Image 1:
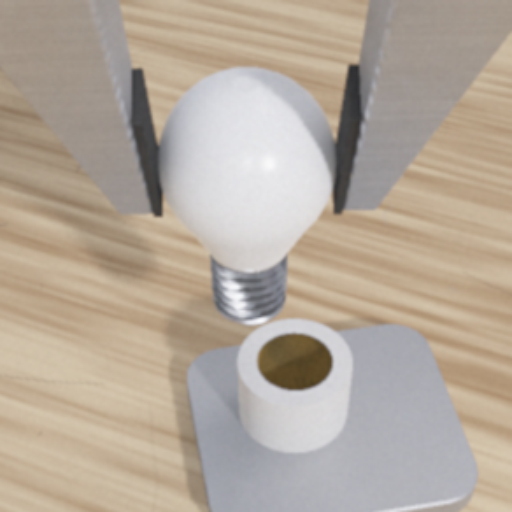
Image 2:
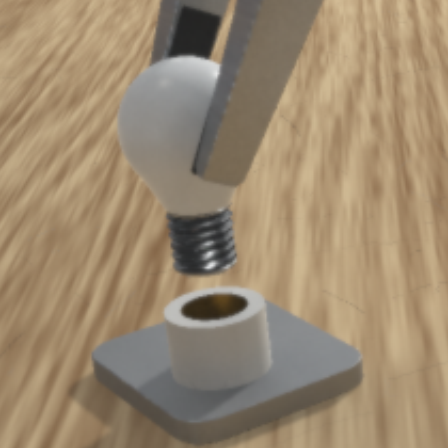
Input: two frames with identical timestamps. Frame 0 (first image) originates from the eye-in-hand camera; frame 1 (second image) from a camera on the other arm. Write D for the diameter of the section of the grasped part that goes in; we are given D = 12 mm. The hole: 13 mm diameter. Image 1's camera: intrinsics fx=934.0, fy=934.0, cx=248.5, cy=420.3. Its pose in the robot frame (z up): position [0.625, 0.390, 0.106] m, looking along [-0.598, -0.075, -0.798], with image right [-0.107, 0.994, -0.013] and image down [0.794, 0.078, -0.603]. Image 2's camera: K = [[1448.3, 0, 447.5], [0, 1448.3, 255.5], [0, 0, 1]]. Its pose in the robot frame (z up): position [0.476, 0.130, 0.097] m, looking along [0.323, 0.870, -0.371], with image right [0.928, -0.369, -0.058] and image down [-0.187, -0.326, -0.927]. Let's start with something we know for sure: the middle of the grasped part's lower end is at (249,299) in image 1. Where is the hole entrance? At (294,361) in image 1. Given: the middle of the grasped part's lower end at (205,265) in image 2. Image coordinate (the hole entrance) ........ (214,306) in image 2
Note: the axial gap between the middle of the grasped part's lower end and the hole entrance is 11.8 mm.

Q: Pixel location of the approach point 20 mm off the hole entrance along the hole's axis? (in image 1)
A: (298,274)
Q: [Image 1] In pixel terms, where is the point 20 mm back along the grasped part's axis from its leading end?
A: (247,200)
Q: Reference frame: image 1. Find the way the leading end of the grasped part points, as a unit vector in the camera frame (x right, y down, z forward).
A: [0.01, 0.60, 0.80]
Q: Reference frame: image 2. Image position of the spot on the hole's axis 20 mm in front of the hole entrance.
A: (201,208)
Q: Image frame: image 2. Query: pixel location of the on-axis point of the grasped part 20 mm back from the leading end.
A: (192,161)
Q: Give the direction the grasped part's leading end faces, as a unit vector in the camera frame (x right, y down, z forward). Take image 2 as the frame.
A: [0.06, 0.93, 0.37]
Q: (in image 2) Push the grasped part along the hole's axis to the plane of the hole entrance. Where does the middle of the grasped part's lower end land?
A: (213,323)
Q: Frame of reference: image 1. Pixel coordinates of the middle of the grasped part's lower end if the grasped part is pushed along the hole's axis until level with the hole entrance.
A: (250,348)
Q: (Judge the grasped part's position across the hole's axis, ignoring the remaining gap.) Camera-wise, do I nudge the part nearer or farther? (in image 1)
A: nearer
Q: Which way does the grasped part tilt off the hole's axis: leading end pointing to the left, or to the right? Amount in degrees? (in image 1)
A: 0 deg
